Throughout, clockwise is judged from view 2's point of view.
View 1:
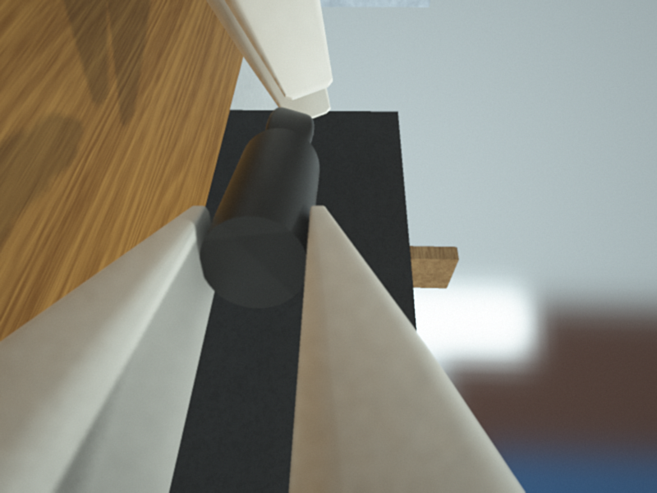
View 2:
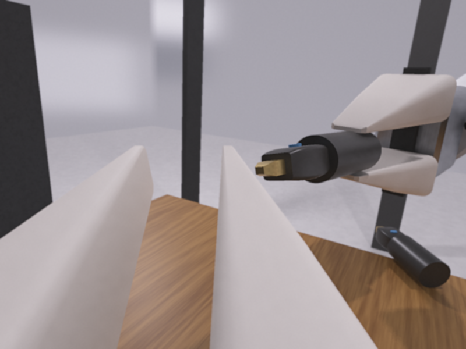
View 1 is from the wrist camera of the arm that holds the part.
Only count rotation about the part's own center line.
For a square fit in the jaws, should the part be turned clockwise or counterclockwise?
clockwise
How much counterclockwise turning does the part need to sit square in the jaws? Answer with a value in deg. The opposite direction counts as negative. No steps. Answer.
-16
